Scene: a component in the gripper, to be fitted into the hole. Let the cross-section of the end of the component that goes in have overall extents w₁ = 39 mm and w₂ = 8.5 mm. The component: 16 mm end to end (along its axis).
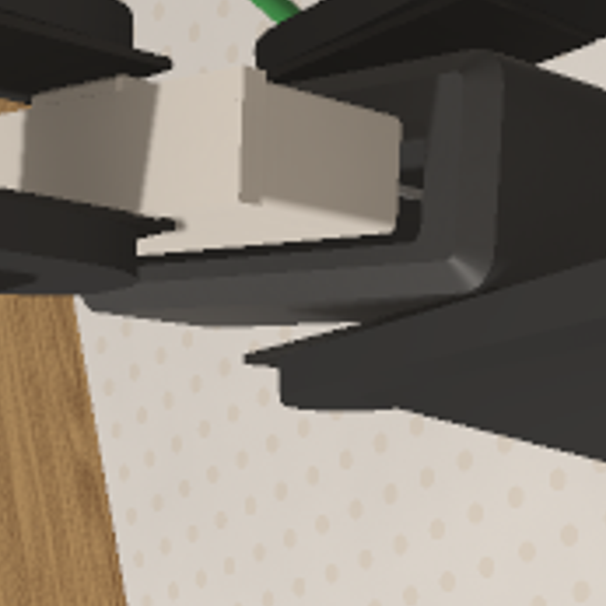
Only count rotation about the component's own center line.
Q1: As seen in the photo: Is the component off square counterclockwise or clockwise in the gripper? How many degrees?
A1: clockwise, 4.6°
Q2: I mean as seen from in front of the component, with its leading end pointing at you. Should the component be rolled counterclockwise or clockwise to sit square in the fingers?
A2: clockwise
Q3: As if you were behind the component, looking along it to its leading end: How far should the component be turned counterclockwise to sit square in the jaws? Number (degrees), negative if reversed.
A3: 4.6
